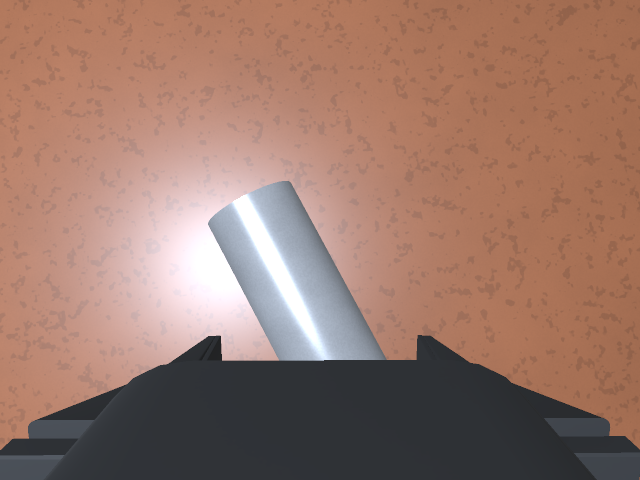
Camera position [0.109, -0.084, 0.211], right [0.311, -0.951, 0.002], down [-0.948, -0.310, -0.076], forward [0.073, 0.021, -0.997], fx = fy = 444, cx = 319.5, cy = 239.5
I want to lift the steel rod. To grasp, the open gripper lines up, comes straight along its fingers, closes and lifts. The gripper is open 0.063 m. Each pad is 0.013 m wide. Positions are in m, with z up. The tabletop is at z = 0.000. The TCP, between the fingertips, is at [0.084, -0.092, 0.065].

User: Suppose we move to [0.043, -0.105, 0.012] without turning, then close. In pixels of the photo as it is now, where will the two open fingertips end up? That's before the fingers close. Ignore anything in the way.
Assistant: [245, 432] and [389, 432]

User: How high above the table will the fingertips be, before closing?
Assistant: 0.012 m

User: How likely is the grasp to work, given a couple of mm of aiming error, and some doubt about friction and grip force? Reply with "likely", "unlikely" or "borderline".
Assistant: unlikely
